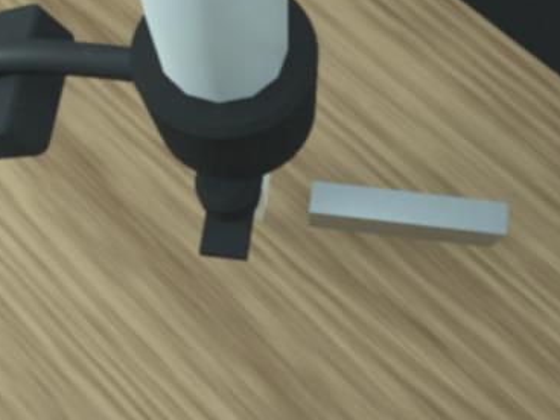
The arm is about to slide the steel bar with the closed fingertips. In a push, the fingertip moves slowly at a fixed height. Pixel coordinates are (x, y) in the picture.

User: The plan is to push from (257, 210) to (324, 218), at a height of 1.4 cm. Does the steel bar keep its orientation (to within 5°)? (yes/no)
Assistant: yes
